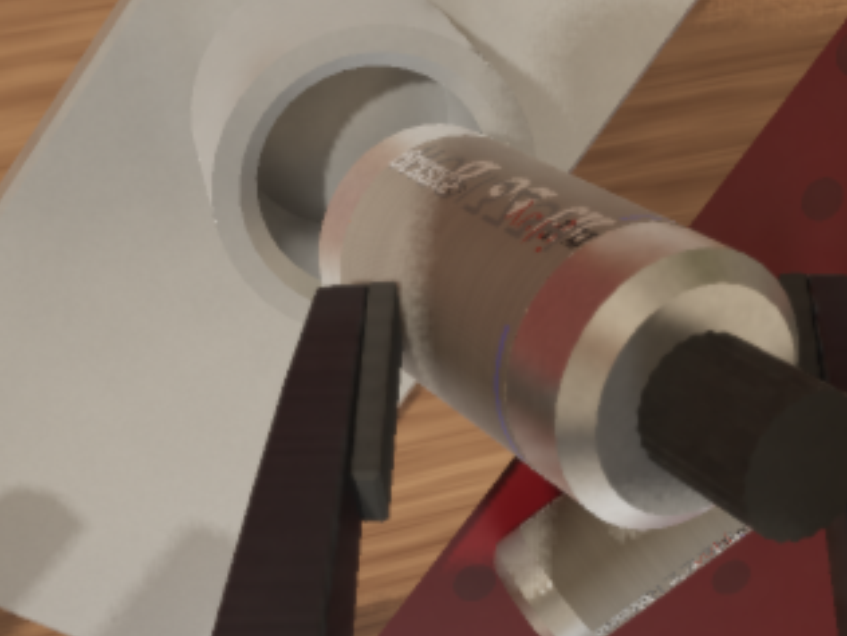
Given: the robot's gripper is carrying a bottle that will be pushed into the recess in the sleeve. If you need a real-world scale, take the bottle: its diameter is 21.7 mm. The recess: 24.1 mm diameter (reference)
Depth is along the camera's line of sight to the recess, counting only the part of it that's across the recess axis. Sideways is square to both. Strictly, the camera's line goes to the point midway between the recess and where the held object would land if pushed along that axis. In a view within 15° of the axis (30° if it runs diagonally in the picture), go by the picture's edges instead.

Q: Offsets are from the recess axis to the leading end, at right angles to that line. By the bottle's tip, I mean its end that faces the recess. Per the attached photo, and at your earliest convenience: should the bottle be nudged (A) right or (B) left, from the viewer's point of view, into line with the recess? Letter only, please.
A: B

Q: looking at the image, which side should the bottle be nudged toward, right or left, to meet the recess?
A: left

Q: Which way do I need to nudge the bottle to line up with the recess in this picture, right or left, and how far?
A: Left, 1.0 mm

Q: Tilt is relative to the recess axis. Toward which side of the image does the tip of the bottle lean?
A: Left

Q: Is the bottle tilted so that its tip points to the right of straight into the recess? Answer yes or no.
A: no
